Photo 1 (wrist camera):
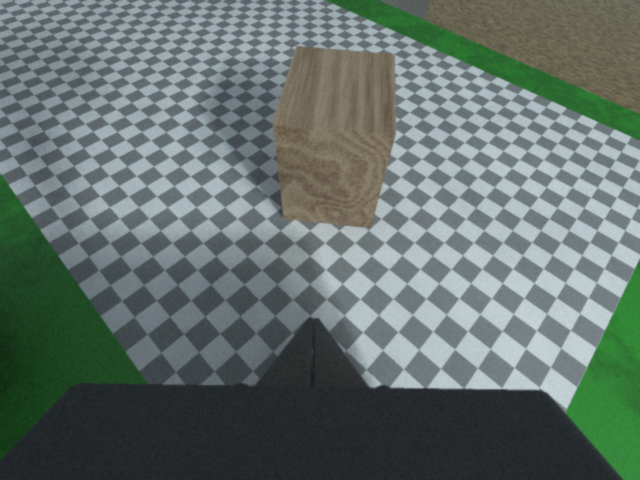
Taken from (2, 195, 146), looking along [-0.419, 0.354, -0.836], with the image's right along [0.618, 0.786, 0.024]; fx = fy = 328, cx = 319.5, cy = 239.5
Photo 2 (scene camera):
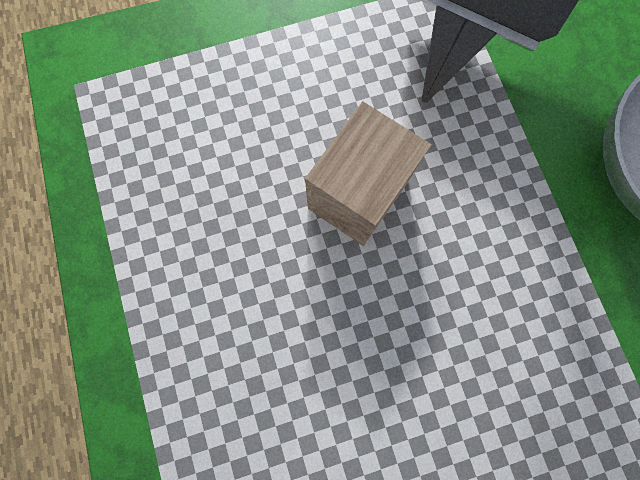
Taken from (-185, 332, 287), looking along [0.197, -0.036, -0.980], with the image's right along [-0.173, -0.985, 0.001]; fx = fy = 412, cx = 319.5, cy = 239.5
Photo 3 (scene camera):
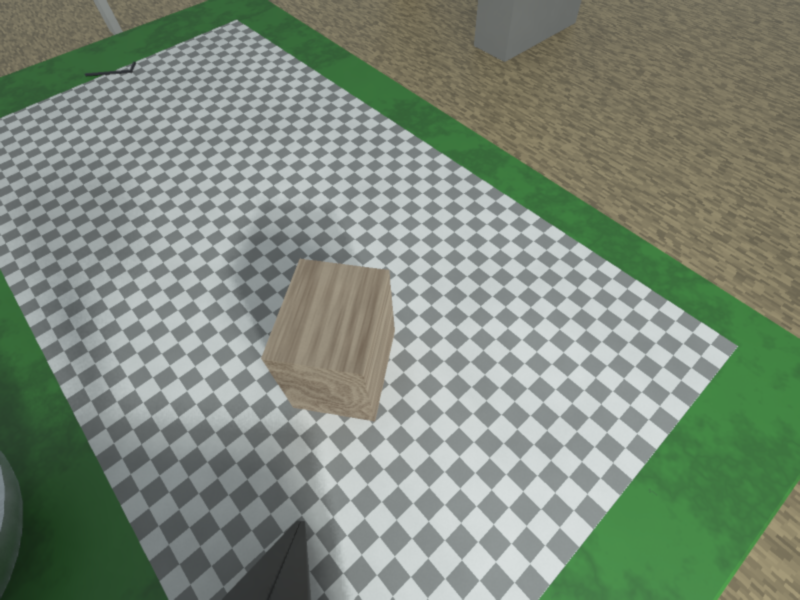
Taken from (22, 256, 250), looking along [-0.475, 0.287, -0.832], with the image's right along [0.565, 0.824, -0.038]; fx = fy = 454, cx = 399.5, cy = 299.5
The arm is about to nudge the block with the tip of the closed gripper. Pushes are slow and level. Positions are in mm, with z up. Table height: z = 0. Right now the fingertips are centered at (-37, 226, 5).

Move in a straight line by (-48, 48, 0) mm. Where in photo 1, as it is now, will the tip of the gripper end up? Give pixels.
(330, 204)

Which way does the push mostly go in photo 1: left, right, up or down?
up

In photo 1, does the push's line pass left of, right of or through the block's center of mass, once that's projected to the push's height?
Through it

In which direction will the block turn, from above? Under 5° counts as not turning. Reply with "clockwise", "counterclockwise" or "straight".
straight

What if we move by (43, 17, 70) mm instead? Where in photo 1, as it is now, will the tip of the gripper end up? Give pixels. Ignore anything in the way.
(488, 318)

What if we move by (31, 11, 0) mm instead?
(379, 363)
